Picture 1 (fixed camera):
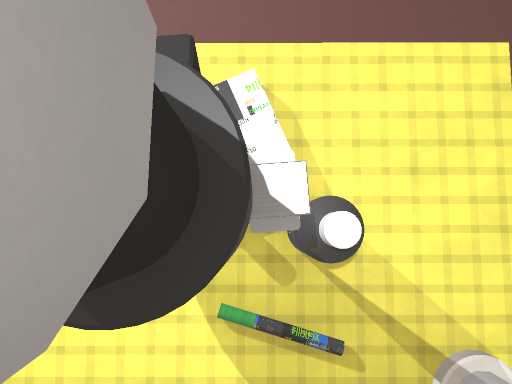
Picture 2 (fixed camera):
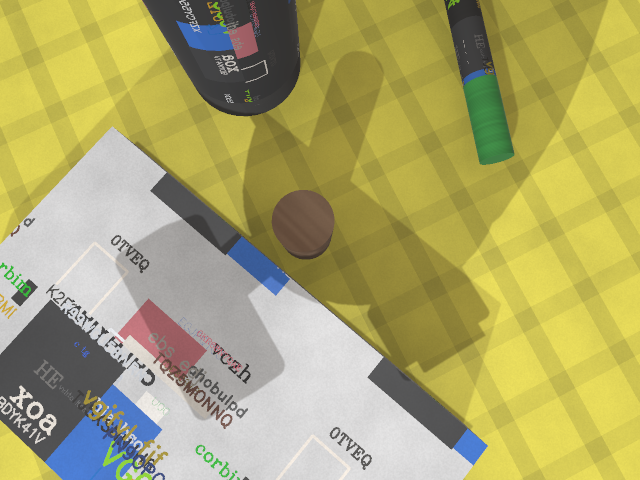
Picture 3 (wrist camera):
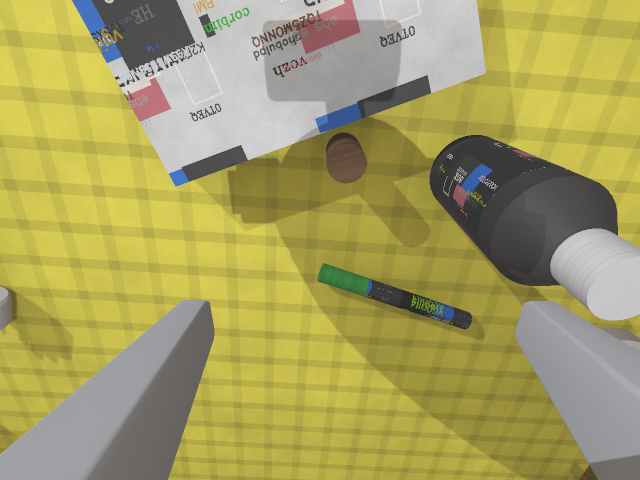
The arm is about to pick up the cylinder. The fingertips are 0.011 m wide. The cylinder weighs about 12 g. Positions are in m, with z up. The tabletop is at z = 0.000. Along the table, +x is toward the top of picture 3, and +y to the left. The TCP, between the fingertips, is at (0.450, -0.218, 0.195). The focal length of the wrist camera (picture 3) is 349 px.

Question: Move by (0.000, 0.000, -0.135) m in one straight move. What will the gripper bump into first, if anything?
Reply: Nothing

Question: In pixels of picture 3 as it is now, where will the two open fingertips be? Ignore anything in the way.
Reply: (278, 166) and (399, 166)

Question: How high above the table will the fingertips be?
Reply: 0.060 m

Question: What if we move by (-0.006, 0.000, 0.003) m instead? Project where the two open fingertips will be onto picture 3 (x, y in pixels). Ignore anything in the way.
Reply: (211, 347) and (519, 348)

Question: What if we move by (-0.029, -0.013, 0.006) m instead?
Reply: (276, 427) and (555, 428)

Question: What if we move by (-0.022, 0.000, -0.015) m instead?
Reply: (236, 346) and (474, 347)
